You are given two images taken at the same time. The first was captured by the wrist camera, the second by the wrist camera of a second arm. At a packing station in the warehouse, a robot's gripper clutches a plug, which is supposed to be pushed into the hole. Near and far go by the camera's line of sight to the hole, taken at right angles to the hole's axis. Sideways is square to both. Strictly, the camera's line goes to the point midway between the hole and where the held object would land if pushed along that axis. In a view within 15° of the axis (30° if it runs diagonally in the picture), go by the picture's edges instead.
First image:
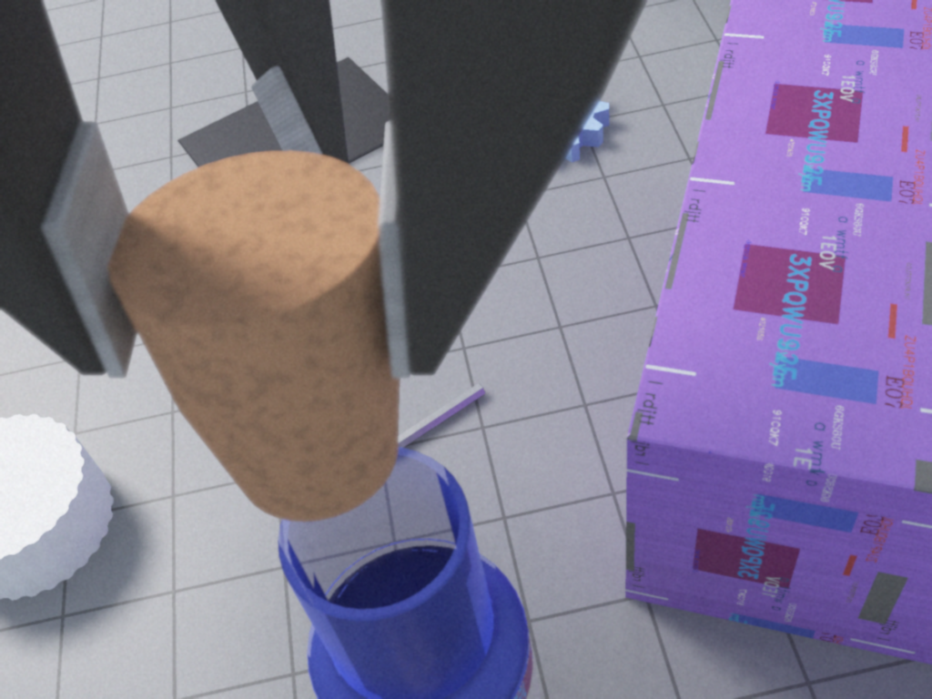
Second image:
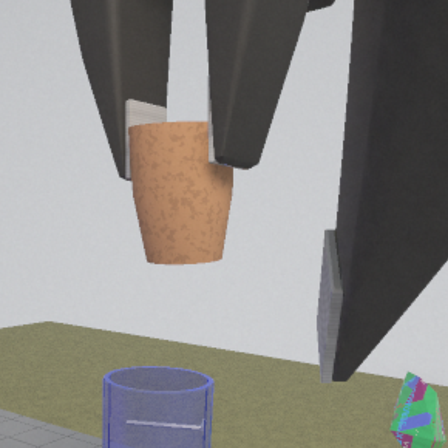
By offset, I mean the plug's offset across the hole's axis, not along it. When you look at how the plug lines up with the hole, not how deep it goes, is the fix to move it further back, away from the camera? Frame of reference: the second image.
No
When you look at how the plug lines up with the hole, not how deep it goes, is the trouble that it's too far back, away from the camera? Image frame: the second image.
Yes
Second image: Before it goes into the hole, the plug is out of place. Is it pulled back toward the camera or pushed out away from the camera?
Pushed out
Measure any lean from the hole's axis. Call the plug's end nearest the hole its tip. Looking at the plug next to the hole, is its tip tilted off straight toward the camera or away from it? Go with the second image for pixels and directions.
Its tip is tilted off away from the camera.
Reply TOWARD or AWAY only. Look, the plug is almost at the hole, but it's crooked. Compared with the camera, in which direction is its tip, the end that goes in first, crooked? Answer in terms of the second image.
AWAY
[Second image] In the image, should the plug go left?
Yes
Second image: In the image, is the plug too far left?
No
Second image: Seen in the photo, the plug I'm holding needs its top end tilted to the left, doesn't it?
No
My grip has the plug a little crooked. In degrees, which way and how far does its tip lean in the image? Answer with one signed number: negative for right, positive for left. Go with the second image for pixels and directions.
-5°
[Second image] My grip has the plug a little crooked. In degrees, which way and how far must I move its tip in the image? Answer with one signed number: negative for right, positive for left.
5°
